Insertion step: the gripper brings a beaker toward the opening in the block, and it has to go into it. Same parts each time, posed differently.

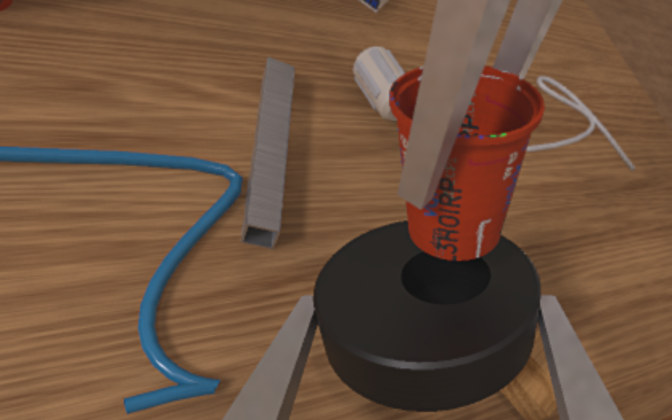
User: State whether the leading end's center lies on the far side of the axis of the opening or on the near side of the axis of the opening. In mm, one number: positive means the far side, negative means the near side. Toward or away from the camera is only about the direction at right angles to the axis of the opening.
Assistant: -1.8

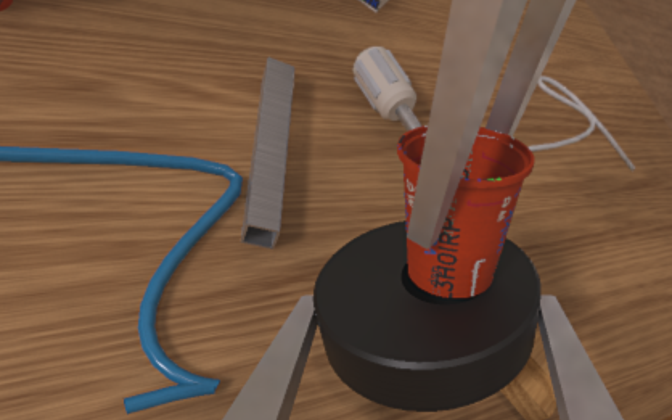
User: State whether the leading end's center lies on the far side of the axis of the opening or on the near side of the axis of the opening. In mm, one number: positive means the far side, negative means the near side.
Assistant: -1.1

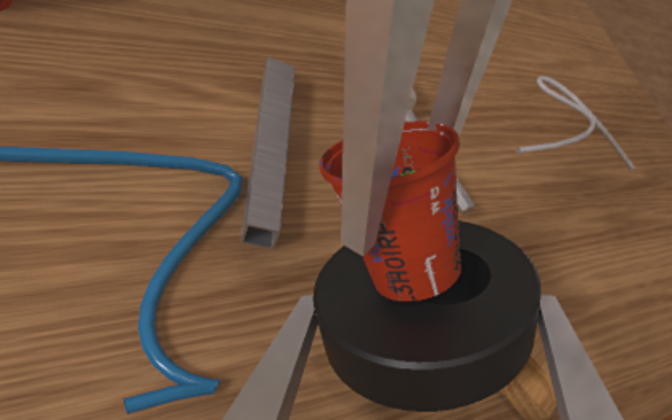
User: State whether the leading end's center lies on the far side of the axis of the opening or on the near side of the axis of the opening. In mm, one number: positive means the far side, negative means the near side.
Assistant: -5.1

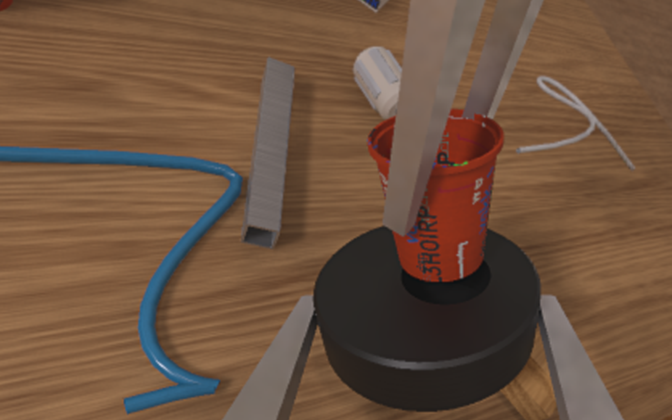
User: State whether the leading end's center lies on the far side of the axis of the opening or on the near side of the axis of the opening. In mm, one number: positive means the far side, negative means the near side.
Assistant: 5.4

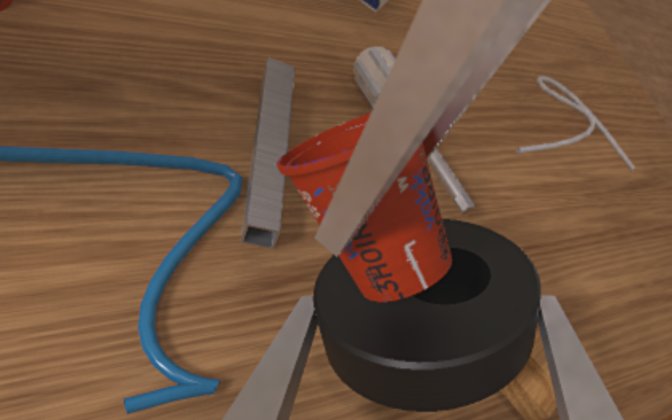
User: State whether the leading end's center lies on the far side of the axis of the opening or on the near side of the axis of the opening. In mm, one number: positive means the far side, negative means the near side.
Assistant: -17.0
